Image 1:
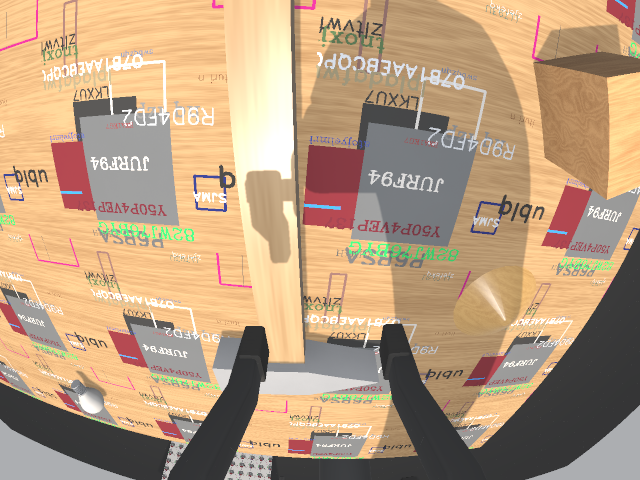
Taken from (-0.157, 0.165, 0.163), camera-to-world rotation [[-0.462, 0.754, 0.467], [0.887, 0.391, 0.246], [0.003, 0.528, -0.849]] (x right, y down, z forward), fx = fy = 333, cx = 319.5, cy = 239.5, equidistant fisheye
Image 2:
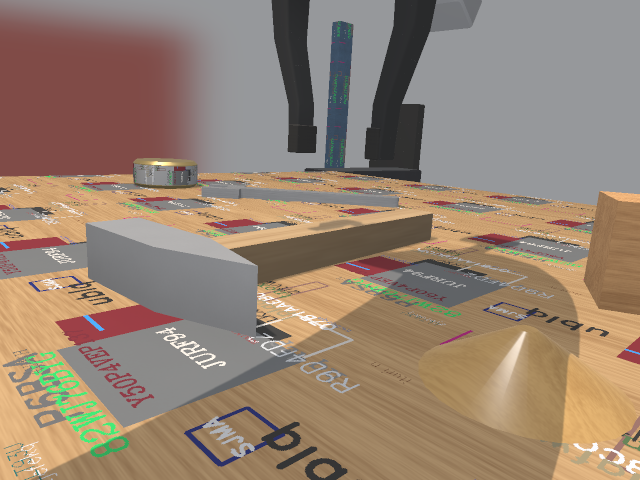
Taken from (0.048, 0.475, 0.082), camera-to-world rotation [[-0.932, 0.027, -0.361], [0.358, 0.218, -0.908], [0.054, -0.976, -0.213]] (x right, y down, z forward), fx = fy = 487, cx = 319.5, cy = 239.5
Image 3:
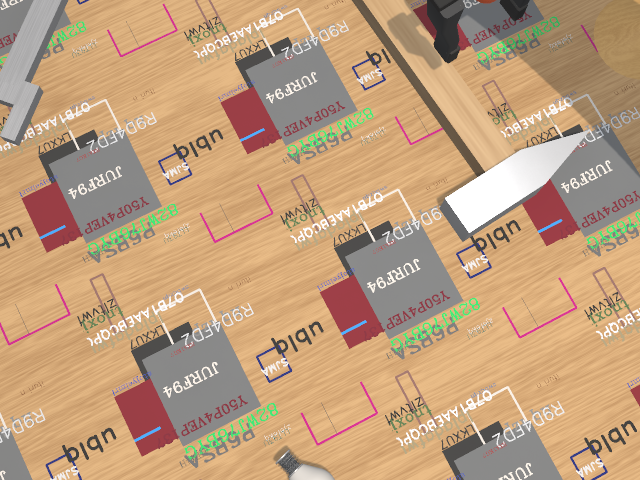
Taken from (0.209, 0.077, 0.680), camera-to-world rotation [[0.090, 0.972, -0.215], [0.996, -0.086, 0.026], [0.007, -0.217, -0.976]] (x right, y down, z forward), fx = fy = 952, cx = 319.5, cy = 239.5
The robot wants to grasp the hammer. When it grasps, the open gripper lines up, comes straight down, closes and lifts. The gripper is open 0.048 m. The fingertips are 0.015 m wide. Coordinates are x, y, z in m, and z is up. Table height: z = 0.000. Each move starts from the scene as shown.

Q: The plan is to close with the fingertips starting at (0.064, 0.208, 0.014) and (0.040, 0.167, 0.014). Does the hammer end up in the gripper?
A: No

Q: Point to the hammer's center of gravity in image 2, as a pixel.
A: (187, 261)

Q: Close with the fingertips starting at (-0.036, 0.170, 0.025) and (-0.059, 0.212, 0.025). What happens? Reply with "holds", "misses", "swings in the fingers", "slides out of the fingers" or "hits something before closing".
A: misses
